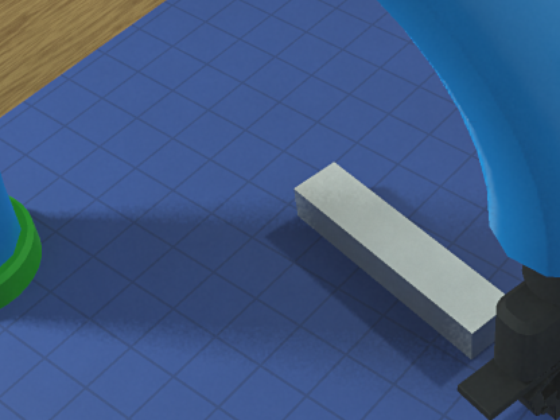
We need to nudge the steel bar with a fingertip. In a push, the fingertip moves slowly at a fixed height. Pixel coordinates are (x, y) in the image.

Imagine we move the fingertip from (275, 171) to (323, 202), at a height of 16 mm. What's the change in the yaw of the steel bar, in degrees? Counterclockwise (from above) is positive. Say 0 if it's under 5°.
0
